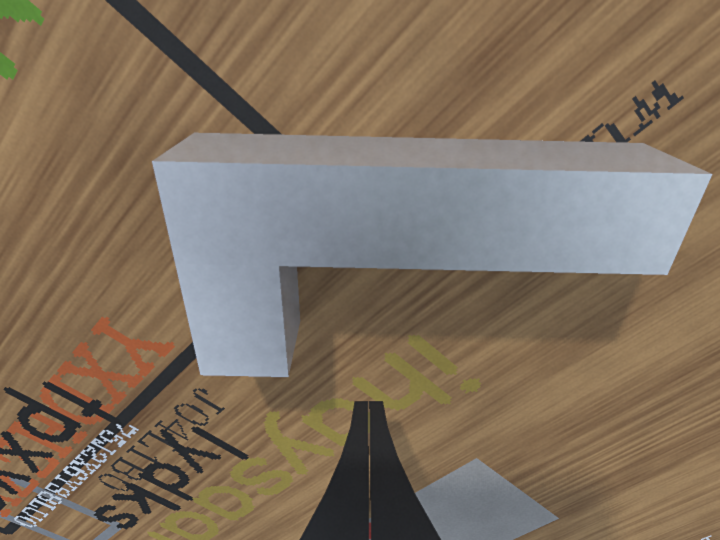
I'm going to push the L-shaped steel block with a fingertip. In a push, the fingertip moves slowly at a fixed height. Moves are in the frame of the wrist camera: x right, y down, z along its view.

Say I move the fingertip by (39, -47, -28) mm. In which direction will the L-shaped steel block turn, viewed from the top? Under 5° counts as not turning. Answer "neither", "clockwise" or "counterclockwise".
counterclockwise

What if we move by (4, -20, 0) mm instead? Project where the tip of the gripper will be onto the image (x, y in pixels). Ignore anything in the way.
(388, 323)
